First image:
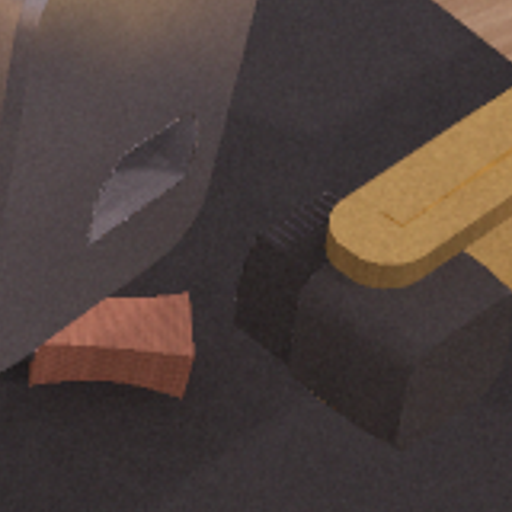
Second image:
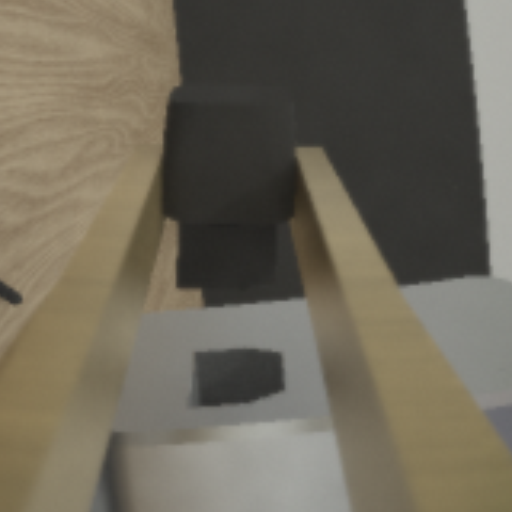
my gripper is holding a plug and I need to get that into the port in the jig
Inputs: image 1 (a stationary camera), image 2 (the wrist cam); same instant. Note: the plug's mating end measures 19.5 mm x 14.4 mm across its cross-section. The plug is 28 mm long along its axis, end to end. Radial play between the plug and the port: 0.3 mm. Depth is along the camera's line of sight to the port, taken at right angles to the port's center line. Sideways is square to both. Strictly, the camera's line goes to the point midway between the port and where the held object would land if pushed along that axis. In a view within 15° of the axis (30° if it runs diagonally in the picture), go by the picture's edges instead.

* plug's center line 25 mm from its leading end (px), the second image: (230, 110)
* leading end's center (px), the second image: (226, 269)
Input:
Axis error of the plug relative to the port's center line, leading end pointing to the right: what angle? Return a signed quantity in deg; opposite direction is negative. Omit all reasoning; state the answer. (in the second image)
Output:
-7.0
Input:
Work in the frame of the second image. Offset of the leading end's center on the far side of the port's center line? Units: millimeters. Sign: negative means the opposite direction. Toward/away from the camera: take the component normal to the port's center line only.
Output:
-4.3
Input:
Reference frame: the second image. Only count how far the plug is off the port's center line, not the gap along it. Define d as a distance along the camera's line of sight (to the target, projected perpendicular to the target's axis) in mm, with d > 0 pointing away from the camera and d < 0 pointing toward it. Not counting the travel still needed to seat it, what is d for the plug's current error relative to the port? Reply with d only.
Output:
-4.3
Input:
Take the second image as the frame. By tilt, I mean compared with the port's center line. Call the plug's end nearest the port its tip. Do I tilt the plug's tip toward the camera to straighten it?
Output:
No.
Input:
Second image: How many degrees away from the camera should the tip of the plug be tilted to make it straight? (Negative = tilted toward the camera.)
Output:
3.1°
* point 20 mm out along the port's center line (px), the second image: (226, 265)
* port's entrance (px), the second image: (237, 375)
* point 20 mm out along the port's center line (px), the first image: (260, 262)
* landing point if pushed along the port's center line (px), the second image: (238, 387)
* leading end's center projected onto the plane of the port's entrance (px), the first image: (168, 157)
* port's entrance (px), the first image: (146, 172)
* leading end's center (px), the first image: (288, 250)
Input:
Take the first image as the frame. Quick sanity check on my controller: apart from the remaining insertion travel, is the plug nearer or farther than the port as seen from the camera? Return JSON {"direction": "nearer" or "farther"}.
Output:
{"direction": "farther"}
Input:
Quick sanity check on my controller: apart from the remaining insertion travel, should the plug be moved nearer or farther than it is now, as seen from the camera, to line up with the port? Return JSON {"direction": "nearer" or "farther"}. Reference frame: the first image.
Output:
{"direction": "nearer"}
